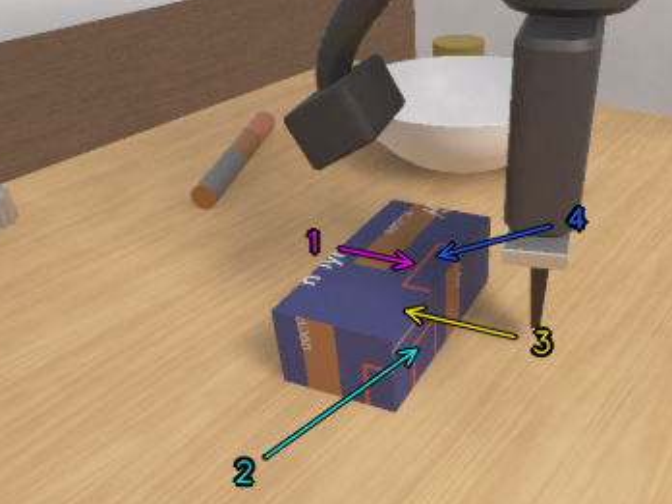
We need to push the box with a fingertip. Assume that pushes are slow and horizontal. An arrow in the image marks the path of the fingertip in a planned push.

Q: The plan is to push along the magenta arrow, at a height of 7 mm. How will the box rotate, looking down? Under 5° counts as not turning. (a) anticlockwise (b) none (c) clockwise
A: c
